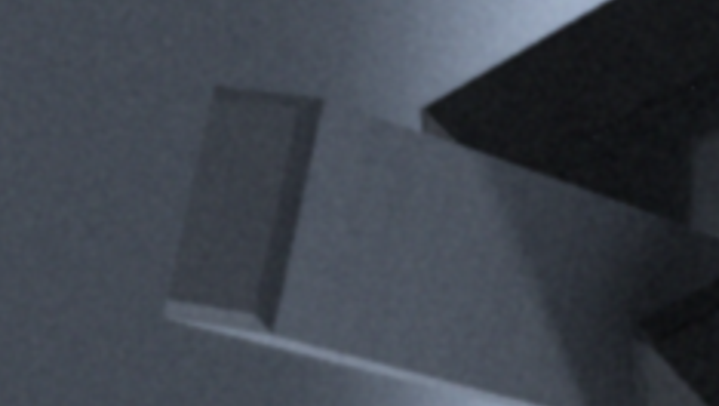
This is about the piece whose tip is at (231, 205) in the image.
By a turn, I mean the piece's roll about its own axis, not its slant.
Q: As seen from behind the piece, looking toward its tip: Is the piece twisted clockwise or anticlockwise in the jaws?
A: Clockwise
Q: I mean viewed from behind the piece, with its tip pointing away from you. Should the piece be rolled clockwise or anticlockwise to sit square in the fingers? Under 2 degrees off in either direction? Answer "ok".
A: Anticlockwise
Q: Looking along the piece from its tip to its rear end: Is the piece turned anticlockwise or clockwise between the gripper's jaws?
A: Anticlockwise
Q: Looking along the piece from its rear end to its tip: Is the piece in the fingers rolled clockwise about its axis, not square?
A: Yes
